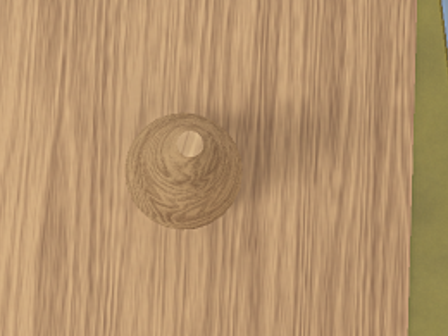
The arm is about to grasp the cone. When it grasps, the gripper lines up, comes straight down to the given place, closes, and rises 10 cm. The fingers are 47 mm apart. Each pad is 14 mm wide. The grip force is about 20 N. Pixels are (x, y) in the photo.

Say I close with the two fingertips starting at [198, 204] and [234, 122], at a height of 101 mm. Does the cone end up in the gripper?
No
